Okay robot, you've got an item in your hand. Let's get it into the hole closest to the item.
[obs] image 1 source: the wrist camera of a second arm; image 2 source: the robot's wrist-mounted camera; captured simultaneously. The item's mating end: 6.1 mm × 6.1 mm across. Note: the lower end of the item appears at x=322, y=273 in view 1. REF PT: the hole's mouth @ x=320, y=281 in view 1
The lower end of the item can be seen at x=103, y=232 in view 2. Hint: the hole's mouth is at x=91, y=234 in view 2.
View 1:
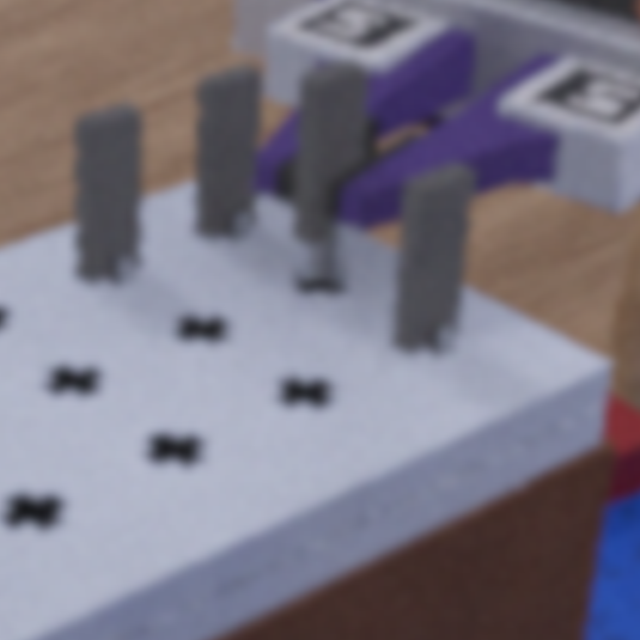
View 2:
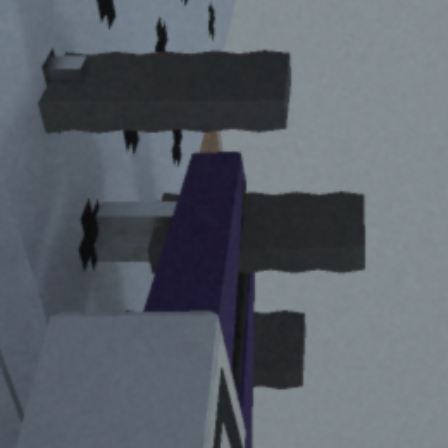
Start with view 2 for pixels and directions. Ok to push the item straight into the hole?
Yes. It's lined up and straight, so slide it straight in.

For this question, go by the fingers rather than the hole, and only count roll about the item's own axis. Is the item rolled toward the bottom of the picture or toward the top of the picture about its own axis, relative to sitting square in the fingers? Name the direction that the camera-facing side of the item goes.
Up
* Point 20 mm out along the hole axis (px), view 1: x=330, y=128
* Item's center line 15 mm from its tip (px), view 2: x=252, y=231
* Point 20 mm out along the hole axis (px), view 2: x=290, y=234
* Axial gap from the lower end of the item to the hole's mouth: 1 mm
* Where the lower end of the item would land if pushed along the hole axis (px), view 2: x=90, y=232
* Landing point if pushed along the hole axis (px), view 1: x=322, y=282

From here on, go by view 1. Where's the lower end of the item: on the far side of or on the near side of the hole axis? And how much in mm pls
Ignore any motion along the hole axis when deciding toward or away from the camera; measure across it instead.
0 mm
